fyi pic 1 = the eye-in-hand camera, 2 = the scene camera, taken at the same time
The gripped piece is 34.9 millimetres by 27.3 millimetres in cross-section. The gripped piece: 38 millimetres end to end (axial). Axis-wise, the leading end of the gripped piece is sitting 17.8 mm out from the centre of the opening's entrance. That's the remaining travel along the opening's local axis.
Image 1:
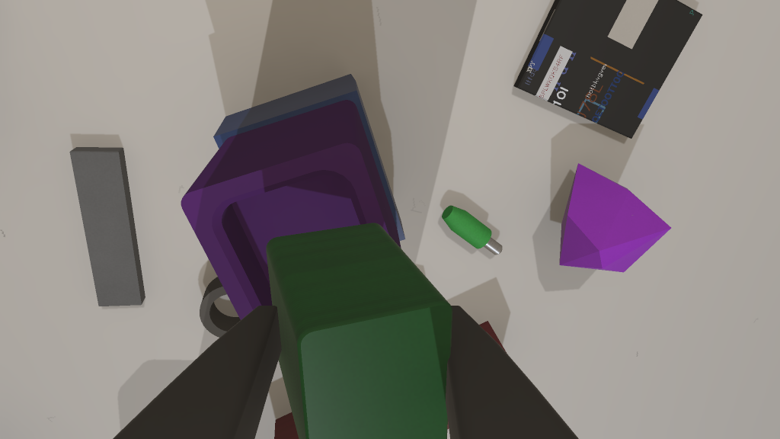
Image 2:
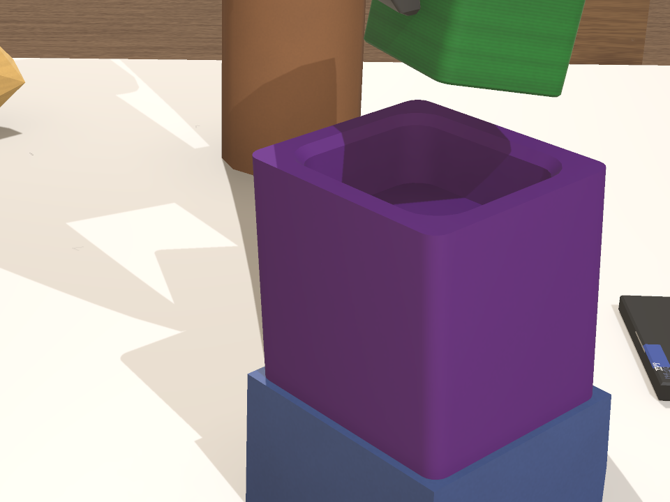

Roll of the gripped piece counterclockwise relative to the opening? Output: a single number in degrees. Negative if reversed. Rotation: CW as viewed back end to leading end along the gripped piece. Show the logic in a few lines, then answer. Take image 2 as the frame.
Across its leading end, its midline runs from (398, 60) to (516, 75)
Matched to the opening, that would run from (410, 65) to (504, 70)
So it's rolled about 17° clockwise
Answer: -17

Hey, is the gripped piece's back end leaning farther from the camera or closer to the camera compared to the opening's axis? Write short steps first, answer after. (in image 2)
Leading end at (458, 68)
10 mm back along its center line: (470, 17)
If it were straight, that would be at (459, 17)
The difference has a component of 2.3 px farther from the camera
At about 1.51 px/mm, that's 2.3 / 1.51 = 1.5 mm
Its back end leans asin(1.5 / 10) = 9° that way, so its leading end points closer to the camera
Answer: Farther

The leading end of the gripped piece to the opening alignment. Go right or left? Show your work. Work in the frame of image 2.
Leading end at (458, 68), opening at (425, 159)
Gap along the axis ≈ 17.8 mm
Pushed straight in, it lands at (457, 153)
Its miss has a component of 32.3 px right
Scale that way ≈ 5.08 px/mm
Offset = 32.3 / 5.08 = 6.4 mm
Answer: Left

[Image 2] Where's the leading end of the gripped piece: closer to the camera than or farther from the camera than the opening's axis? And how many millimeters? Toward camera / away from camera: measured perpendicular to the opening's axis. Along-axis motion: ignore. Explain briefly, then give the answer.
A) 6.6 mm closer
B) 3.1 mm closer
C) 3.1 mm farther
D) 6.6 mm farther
Image 2: leading end at (458, 68), opening at (425, 159)
Image 1: leading end at (329, 295), opening at (305, 260)
Let g be the gap along the axis, d the offset away from image 2's camera, and s the offset to the right in image 2
s ≈ 6.3 mm
In image 2 it looks 17.6 mm out along the axis: 0.93 g + 0.38 d = 17.6
In image 1 it looks 7.6 mm out along the axis: 0.49 g - 0.84 d + 0.24 s = 7.6
Solving: g = 17.7 mm, d = 3.1 mm
Answer: C
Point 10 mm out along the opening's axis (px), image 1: (302, 279)
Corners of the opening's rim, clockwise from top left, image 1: (211, 211), (339, 171), (388, 303), (274, 337)
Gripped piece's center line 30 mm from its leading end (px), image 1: (367, 372)
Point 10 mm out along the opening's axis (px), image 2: (425, 111)
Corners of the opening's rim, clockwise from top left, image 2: (291, 154), (416, 112), (565, 165), (436, 217)
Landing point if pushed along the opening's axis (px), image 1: (331, 259)

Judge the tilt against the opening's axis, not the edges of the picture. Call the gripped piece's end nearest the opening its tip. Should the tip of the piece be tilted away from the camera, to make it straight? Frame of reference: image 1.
No

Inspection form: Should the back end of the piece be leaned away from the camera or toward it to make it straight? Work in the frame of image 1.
The back end should be leaned 4° away from the camera.

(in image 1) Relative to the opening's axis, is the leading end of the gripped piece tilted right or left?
Left

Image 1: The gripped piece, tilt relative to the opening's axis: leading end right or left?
Left
